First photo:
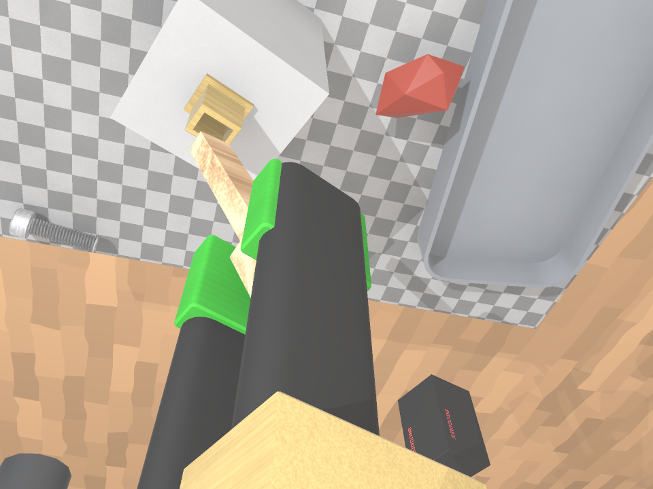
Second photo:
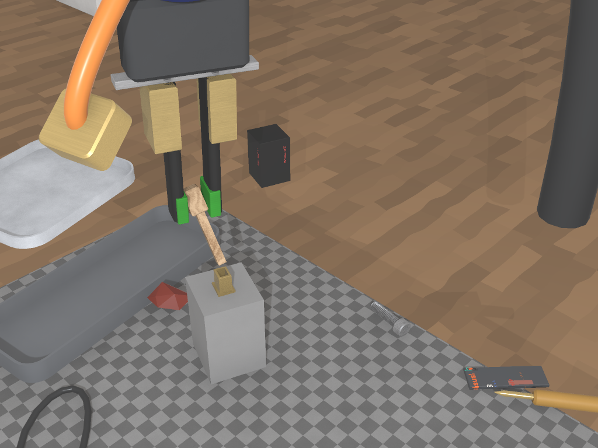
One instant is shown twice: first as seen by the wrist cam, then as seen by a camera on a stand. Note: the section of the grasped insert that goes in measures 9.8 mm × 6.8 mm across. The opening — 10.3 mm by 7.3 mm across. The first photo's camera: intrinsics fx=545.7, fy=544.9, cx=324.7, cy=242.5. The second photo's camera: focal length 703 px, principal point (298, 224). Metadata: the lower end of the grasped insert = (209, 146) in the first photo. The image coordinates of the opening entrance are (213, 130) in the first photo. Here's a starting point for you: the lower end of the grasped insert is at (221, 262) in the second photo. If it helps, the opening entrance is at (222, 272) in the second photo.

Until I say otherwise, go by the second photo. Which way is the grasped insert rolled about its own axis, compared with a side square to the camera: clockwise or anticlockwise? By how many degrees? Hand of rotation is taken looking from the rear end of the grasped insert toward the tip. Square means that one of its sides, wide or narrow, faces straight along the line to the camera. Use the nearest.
Can't tell exactly from this view: somewhere between 22.0 degrees clockwise and 10.0 degrees anticlockwise. A closer look or another angle would help.
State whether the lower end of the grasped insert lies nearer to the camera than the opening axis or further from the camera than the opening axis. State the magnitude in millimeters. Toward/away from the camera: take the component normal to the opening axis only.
0 mm
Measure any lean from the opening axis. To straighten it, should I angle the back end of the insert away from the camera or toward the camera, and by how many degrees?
Toward the camera, 15.5 degrees
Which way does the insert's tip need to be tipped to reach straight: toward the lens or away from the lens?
Away from the lens, by 15.5°.
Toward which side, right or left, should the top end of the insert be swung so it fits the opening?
right
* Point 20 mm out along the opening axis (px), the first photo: (204, 163)
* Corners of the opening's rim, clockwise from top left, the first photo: (204, 112), (233, 130), (221, 146), (192, 129)
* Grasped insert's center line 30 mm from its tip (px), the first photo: (242, 200)
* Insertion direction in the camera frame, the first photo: [-0.04, -0.63, 0.77]
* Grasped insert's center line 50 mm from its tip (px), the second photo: (197, 208)
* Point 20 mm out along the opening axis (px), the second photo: (220, 253)
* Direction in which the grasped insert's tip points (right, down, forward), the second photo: [0.34, 0.87, 0.36]
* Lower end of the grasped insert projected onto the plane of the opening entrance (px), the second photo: (222, 272)
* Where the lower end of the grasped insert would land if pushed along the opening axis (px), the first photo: (213, 129)
